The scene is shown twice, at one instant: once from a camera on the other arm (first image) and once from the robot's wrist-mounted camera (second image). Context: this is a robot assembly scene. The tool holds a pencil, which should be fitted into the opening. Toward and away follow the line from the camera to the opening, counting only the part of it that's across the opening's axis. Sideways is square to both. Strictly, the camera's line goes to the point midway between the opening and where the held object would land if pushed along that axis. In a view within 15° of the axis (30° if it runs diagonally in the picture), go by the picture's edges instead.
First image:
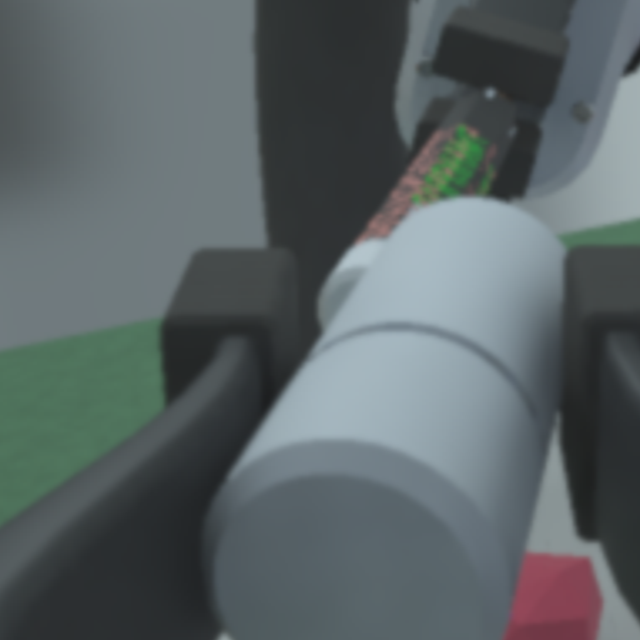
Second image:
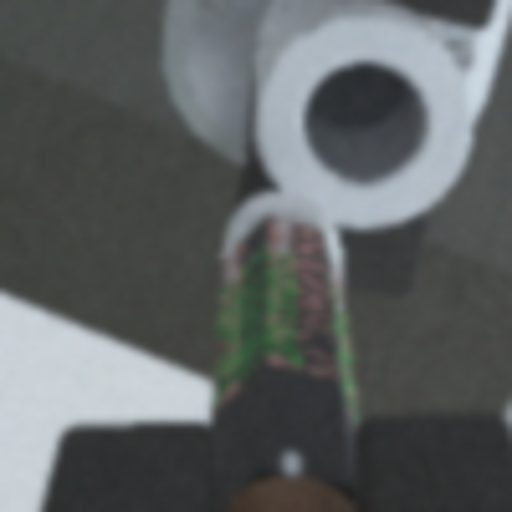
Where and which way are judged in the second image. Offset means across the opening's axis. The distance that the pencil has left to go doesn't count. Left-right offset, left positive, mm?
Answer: 8 mm
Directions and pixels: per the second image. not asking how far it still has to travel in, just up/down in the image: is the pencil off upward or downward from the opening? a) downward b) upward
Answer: a
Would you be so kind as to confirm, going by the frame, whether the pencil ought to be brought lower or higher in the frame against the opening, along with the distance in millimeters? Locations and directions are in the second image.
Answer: Higher, 11 mm
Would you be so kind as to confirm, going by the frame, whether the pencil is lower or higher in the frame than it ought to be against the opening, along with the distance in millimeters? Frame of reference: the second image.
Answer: Lower, 11 mm
